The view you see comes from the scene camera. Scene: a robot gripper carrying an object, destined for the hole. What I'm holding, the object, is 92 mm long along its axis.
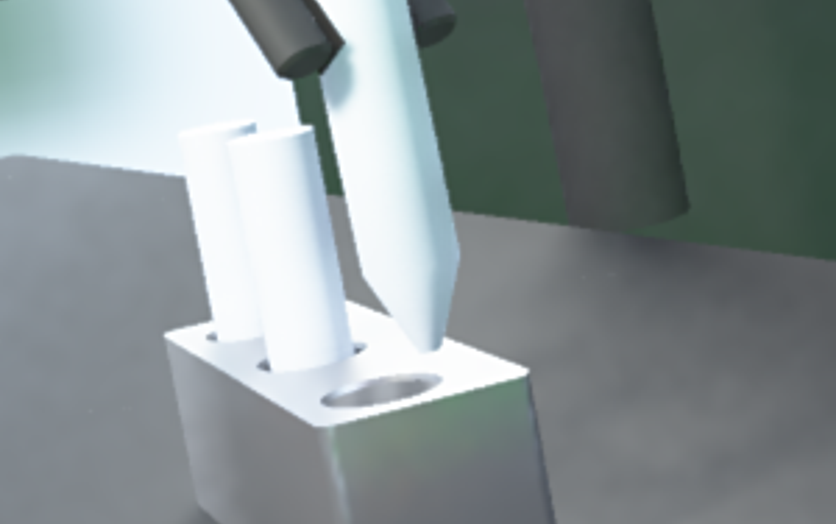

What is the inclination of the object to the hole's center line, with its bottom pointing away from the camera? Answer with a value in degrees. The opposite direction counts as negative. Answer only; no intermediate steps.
1
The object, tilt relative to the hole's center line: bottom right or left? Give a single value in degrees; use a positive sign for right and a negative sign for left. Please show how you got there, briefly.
Bottom at (429, 350)
50 mm back along its center line: (376, 102)
If it were straight, that would be at (383, 100)
The difference has a component of 7.5 px left
At about 5.17 px/mm, that's 7.5 / 5.17 = 1.5 mm
Its upper end leans asin(1.5 / 50) = 2° that way, so its bottom points right
Final answer: 2
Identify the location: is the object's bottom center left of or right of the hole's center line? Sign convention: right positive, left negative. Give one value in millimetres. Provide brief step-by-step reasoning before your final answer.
Bottom at (429, 350), hole at (382, 390)
Gap along the axis ≈ 8.9 mm
Pushed straight in, it lands at (438, 393)
Its miss has a component of 54.2 px right
Scale that way ≈ 5.01 px/mm
Offset = 54.2 / 5.01 = 10.8 mm
Final answer: 10.8
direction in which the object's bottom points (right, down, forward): [0.21, 0.97, 0.13]
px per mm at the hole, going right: 4.9
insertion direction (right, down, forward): [0.18, 0.98, 0.10]
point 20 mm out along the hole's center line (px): (364, 294)
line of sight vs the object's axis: 77°
